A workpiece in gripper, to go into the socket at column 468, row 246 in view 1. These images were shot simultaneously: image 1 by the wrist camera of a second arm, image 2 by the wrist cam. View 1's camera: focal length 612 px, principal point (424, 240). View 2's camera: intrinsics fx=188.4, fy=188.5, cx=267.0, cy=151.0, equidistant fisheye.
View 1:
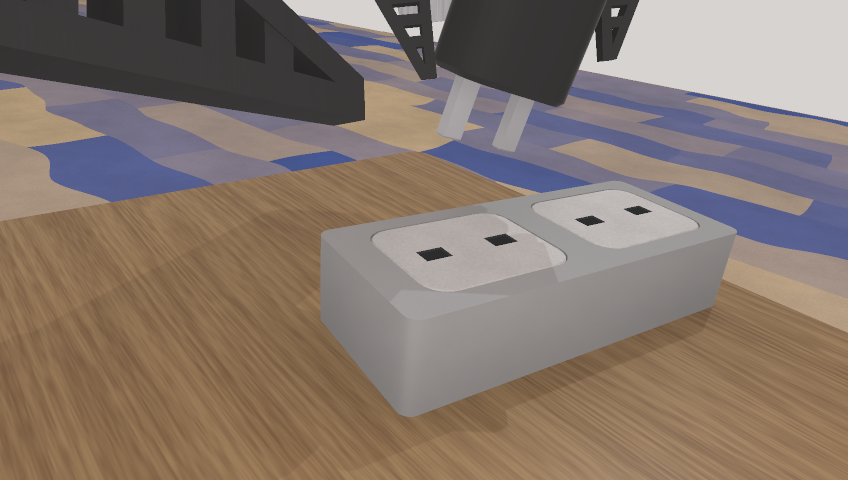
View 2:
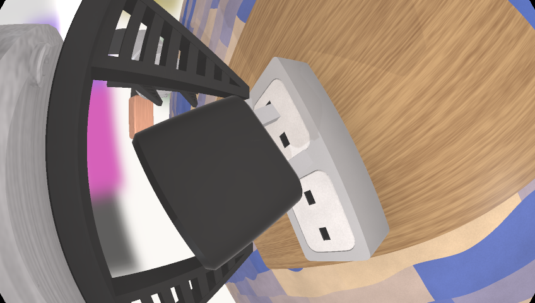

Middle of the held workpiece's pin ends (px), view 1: (476, 143)
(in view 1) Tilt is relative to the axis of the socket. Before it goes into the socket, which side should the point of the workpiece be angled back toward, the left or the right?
It should be angled back toward the right.
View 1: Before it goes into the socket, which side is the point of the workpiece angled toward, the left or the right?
It's angled toward the left.
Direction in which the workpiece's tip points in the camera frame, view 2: [0.70, -0.42, 0.57]
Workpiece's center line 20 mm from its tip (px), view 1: (500, 78)
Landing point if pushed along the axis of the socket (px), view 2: (320, 129)
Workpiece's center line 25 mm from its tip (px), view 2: (240, 163)
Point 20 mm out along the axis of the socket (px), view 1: (477, 175)
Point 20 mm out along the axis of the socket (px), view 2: (247, 126)
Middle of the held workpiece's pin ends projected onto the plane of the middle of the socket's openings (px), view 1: (469, 203)
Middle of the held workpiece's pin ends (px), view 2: (290, 134)
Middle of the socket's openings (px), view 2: (276, 123)
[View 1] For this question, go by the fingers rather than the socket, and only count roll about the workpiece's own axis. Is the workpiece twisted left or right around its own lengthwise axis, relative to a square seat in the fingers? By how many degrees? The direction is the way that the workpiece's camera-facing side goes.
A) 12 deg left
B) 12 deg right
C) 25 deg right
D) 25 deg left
C
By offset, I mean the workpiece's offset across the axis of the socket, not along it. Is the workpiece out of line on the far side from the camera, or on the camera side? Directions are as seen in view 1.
On the far side from the camera, 32 mm.
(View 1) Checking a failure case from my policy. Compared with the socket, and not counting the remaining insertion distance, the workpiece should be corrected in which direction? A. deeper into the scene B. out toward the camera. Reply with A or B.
B
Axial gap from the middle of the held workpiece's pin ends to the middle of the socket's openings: 19 mm
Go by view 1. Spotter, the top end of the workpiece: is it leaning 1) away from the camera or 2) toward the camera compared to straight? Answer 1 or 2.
1
